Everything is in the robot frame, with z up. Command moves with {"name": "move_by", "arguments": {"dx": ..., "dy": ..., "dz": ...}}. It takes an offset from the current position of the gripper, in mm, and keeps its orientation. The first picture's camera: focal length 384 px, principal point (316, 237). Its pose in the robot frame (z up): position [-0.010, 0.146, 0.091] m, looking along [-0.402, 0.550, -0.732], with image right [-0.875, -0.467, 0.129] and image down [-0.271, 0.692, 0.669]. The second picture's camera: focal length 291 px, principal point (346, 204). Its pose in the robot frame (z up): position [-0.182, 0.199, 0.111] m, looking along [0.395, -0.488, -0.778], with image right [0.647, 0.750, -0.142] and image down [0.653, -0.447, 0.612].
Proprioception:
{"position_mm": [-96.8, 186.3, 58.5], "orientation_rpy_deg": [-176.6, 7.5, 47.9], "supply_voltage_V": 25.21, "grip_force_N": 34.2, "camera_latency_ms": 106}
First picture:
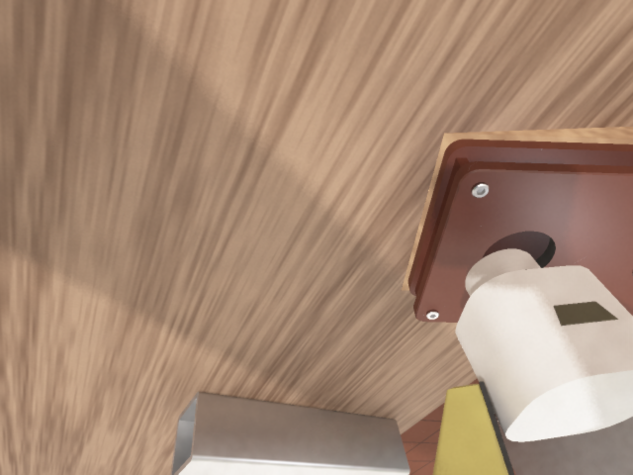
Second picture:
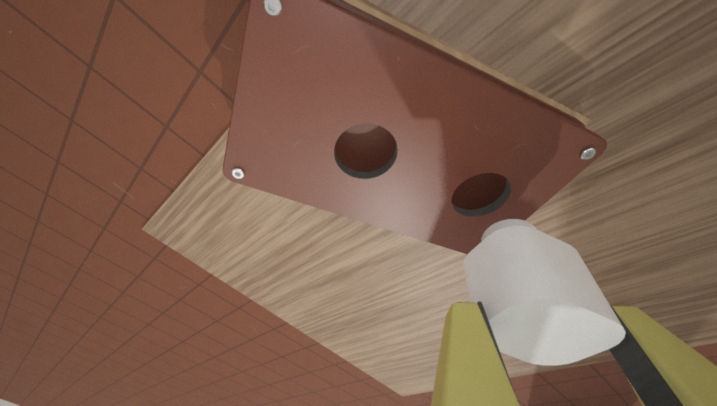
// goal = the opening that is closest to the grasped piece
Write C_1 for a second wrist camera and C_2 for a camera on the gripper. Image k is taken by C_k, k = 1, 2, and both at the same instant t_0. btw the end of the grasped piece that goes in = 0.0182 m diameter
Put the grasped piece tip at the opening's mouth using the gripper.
{"name": "move_by", "arguments": {"dx": -14.2, "dy": -1.2, "dz": -9.7}}

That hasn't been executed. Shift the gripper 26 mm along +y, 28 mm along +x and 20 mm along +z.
{"name": "move_by", "arguments": {"dx": 28.0, "dy": 26.0, "dz": 20.0}}
